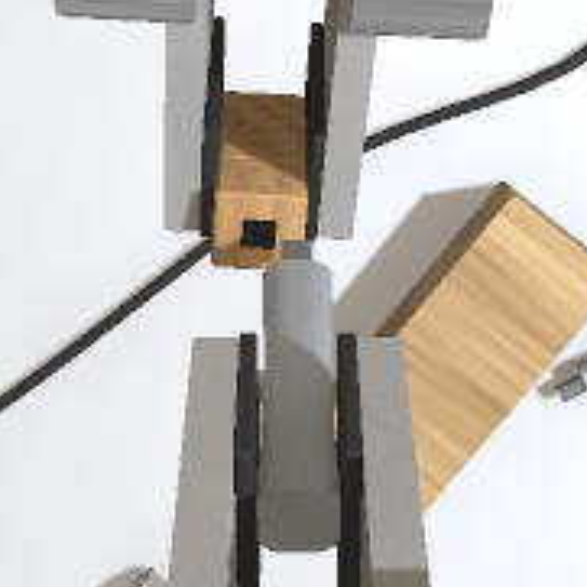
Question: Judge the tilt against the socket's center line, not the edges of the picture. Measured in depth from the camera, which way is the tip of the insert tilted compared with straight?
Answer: Toward the camera

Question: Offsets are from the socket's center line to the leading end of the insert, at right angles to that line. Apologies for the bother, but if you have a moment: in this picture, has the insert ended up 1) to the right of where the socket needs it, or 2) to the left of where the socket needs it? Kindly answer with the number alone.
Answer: 1

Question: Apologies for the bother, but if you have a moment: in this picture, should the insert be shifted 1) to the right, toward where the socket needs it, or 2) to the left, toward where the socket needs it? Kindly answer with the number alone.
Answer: 2

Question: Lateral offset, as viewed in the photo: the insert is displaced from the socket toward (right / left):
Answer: Right
